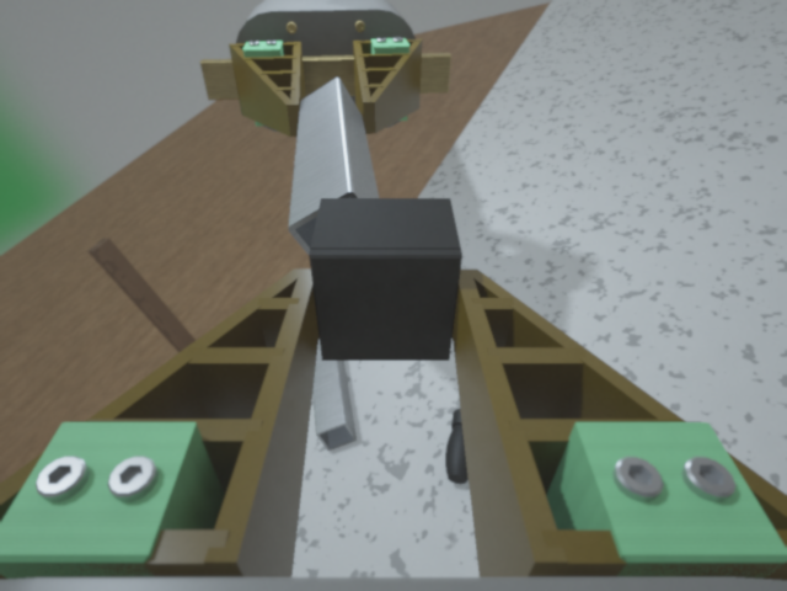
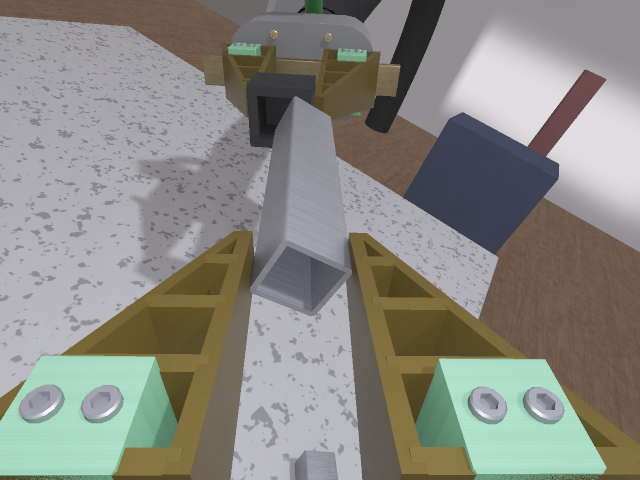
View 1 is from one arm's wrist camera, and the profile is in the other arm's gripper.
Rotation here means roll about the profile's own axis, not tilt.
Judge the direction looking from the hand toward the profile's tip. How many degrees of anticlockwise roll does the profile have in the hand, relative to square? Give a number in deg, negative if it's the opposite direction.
-29
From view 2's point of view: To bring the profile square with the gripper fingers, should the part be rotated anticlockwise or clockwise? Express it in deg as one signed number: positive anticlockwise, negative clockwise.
29
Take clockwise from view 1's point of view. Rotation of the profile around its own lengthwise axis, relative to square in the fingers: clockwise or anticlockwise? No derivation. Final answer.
Anticlockwise
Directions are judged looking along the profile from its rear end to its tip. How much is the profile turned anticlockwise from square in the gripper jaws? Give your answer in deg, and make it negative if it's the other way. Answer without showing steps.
-29
